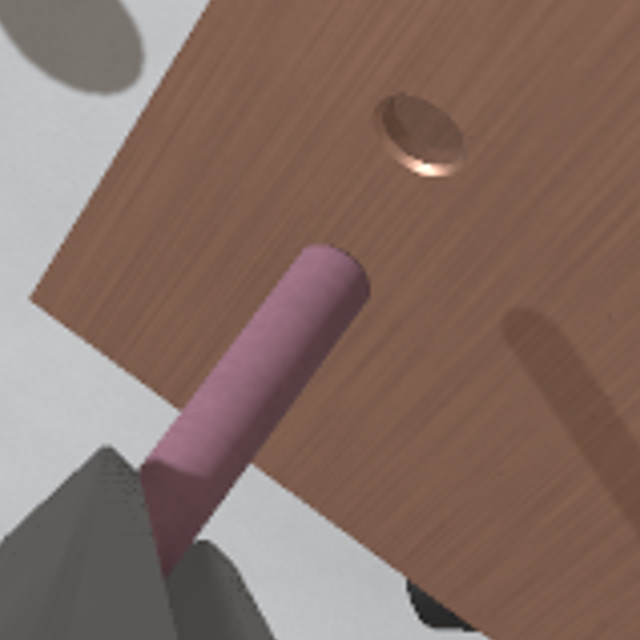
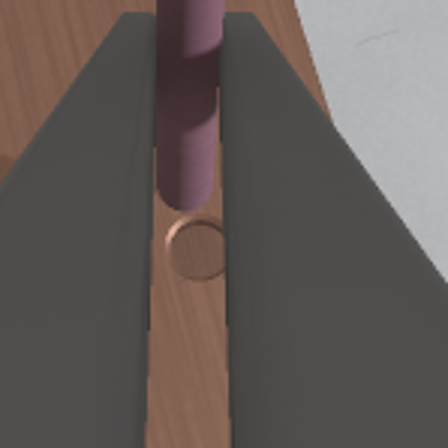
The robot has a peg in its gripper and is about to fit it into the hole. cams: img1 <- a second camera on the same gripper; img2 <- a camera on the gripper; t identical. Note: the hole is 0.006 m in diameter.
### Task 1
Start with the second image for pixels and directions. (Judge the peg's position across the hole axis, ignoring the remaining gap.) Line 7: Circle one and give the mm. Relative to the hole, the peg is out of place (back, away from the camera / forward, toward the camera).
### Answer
Back, away from the camera, 2 mm

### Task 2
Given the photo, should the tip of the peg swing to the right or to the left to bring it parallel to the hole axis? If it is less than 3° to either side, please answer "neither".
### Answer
neither
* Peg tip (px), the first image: (339, 270)
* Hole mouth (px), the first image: (419, 135)
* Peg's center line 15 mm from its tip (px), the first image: (222, 428)
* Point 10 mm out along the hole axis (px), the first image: (348, 234)
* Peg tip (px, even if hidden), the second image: (184, 187)
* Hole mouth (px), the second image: (199, 247)
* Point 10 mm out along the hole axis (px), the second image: (200, 211)
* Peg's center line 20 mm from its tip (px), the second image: (186, 103)
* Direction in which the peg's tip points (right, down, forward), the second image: [-0.01, 0.51, 0.86]
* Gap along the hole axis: 11 mm
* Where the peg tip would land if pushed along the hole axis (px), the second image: (184, 226)
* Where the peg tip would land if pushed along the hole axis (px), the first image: (416, 162)

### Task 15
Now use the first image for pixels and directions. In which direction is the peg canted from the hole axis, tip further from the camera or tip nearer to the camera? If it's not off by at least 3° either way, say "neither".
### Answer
neither
